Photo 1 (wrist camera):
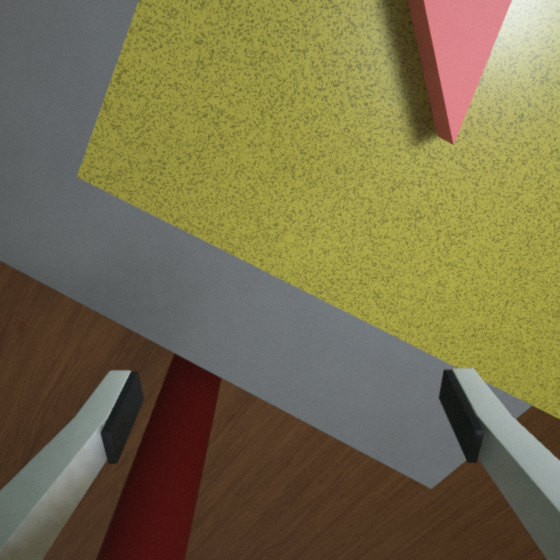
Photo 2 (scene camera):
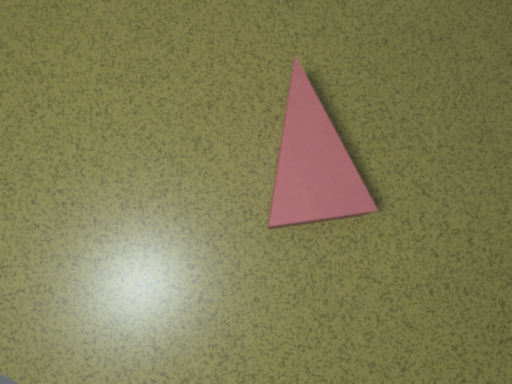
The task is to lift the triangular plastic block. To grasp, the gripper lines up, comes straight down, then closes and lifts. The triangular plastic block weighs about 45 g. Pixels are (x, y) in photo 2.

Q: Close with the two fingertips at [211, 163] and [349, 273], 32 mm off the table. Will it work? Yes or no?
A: No
